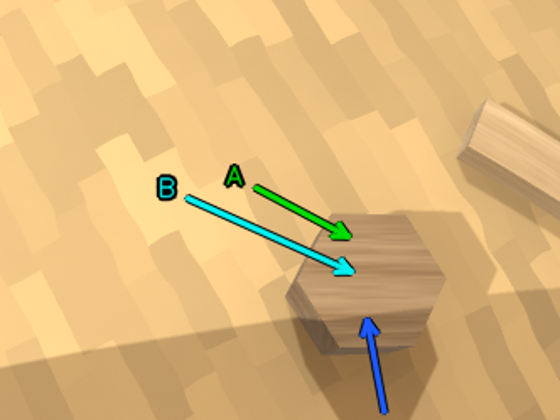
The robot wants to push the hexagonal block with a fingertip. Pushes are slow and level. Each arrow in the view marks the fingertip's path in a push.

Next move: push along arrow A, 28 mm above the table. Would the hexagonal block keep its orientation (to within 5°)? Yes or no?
No

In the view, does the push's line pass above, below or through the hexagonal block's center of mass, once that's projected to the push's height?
Above it

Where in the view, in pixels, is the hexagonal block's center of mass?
[362, 287]

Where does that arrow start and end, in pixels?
From [256, 187] to [347, 236]
